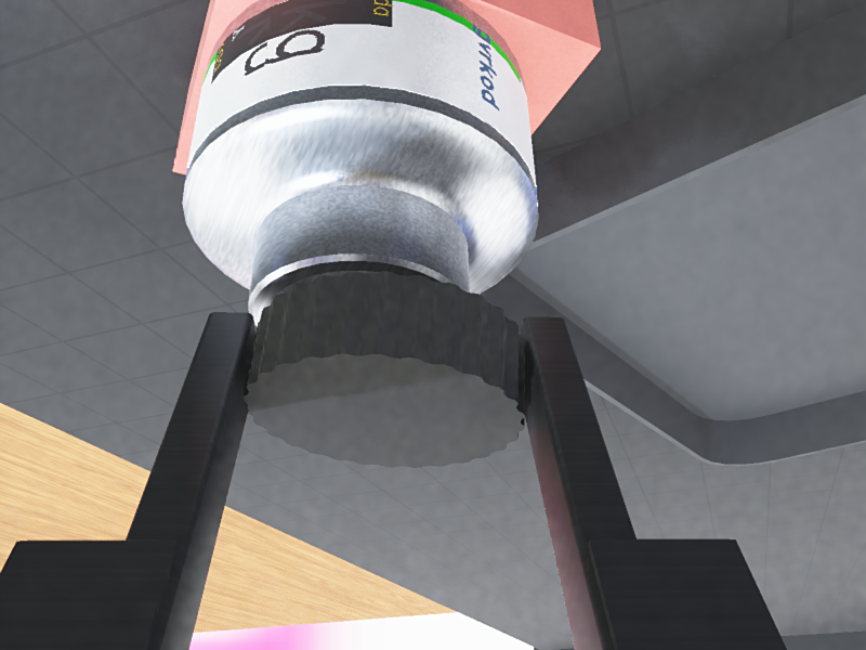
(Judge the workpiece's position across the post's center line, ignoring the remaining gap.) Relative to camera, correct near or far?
Far
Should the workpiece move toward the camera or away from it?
away
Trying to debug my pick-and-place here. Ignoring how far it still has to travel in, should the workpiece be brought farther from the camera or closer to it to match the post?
Farther
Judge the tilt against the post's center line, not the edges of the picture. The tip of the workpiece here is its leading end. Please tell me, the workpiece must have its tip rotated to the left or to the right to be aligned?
To the left.
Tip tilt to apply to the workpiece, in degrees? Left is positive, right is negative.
+4°
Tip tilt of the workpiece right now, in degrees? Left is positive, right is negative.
-4°
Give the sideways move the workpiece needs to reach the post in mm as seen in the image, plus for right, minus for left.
-5.5 mm
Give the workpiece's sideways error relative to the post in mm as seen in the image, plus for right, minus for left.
+5.5 mm
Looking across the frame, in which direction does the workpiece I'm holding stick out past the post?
To the right.
